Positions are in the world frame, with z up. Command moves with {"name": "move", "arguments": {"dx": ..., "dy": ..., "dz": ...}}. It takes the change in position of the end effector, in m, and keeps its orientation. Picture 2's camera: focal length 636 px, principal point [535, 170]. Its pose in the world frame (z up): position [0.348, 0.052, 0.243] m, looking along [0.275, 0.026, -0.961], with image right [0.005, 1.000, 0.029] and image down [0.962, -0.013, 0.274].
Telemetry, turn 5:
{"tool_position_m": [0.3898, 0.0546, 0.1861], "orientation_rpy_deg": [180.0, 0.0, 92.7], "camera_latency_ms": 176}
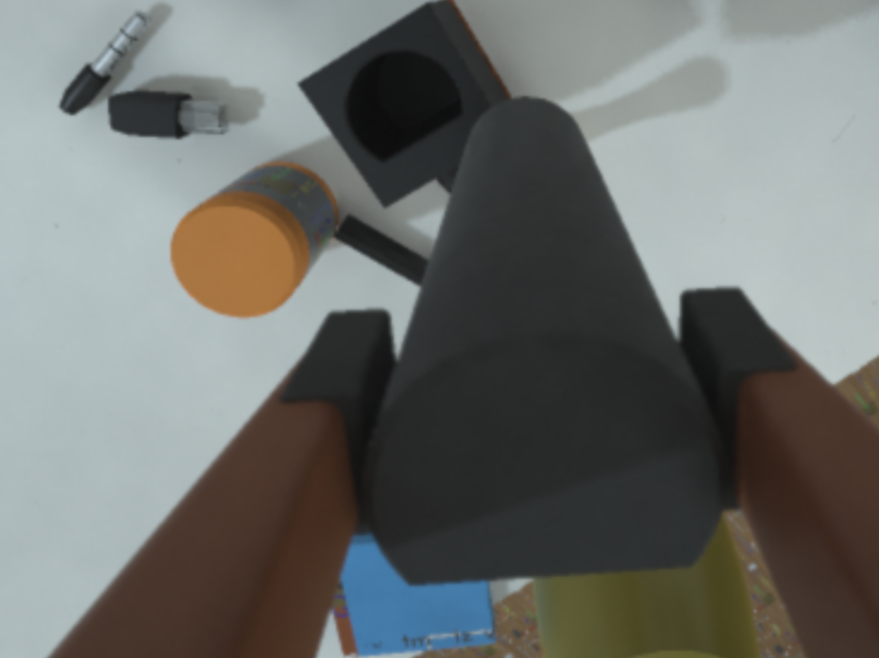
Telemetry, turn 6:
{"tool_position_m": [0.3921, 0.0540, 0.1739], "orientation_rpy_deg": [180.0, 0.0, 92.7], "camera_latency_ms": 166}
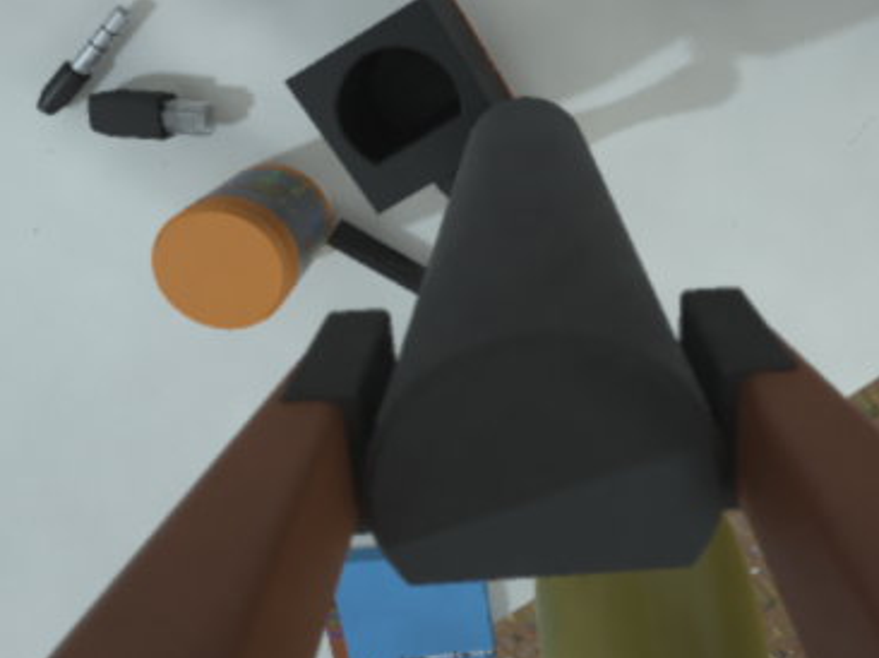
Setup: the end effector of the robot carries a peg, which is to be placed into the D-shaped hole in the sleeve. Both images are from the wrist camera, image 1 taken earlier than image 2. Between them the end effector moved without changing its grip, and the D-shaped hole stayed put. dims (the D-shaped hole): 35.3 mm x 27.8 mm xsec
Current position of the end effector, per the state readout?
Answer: [0.3921, 0.0540, 0.1739]
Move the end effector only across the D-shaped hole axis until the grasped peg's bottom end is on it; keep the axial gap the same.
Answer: {"name": "move", "arguments": {"dx": -0.0135, "dy": -0.0362, "dz": 0.0000}}
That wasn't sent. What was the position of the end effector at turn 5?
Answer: [0.3898, 0.0546, 0.1861]
